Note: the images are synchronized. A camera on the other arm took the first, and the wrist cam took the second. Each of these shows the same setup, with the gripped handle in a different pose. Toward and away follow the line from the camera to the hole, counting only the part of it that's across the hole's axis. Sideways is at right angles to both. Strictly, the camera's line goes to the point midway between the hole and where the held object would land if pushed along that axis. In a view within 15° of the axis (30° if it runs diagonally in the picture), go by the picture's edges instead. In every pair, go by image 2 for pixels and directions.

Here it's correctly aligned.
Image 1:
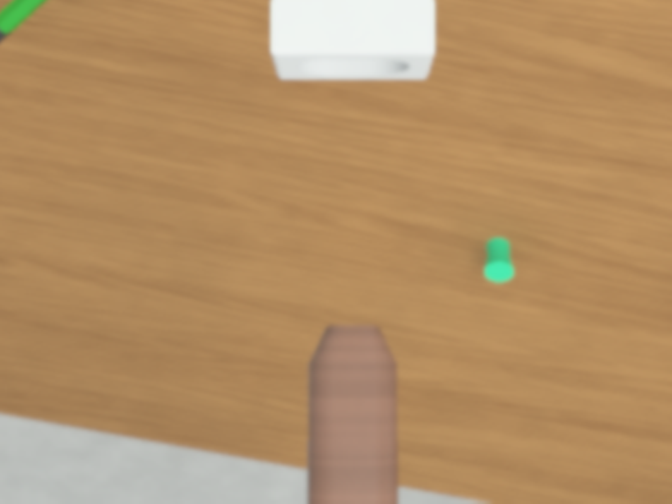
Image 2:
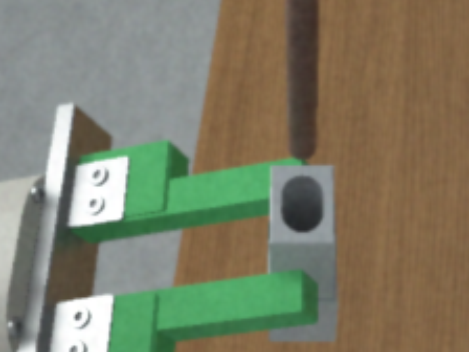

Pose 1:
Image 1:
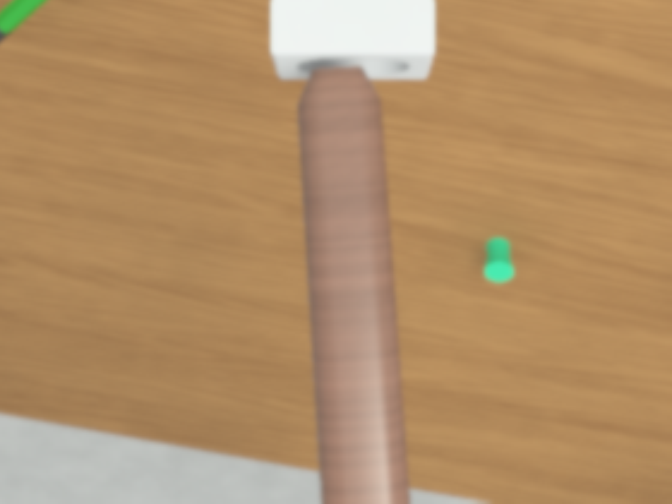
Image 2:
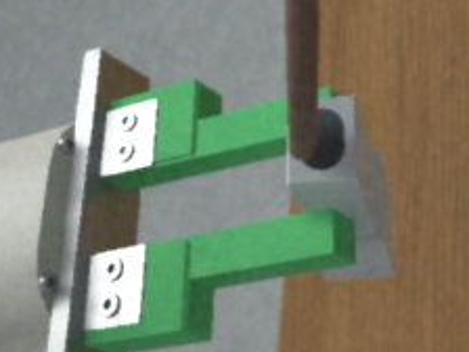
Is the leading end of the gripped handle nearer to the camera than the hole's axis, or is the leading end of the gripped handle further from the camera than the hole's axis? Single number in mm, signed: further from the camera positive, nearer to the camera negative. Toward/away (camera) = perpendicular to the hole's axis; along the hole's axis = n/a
-0.3
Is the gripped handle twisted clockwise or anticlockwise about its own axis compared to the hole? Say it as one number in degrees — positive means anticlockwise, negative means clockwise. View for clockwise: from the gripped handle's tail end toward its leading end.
0
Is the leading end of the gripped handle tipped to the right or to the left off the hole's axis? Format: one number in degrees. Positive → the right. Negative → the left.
-10
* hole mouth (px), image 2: x=321, y=138

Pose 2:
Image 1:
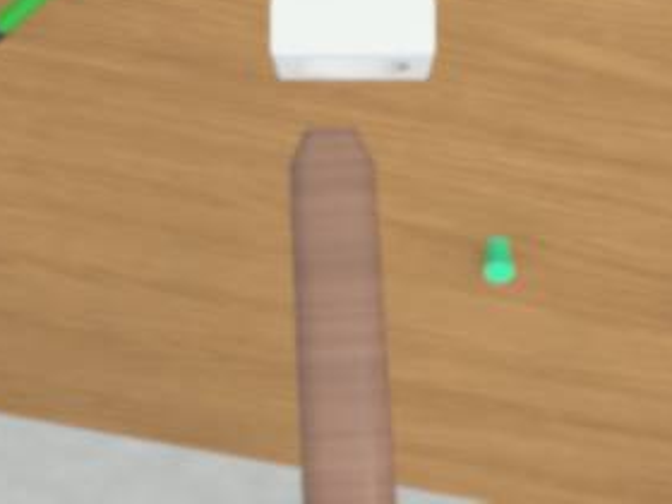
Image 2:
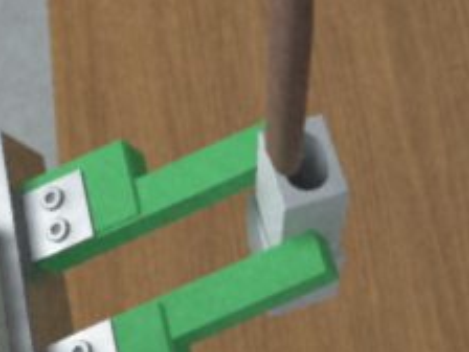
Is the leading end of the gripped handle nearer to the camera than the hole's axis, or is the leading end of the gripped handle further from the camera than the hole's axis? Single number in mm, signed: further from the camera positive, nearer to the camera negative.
-4.8
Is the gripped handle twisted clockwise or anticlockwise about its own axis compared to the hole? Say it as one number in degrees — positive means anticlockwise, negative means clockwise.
+7
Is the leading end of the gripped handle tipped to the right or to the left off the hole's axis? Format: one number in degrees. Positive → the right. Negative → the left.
+1
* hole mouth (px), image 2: x=304, y=160

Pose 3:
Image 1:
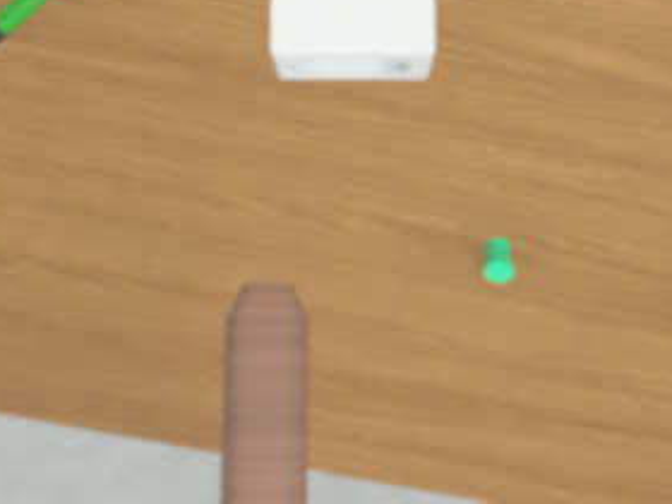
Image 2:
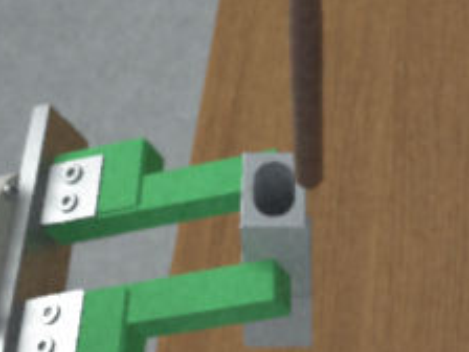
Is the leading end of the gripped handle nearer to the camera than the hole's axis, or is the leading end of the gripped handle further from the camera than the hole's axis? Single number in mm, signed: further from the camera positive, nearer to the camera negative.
-10.4
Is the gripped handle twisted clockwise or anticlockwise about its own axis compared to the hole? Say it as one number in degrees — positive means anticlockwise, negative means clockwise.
0
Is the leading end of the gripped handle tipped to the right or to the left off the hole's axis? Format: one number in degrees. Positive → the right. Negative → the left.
+1
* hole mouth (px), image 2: x=274, y=188
